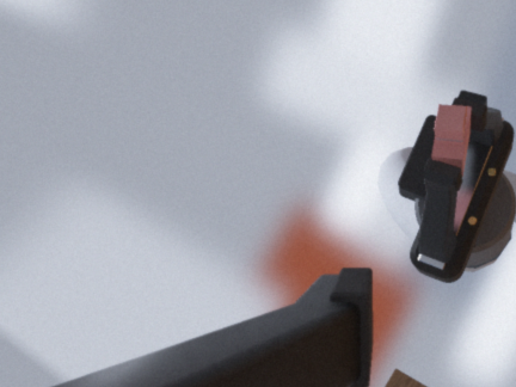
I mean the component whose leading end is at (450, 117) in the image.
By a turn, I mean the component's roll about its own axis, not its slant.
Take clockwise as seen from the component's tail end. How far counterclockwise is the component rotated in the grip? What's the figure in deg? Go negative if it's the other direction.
-13

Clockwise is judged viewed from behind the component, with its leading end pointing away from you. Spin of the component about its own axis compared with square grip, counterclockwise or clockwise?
clockwise
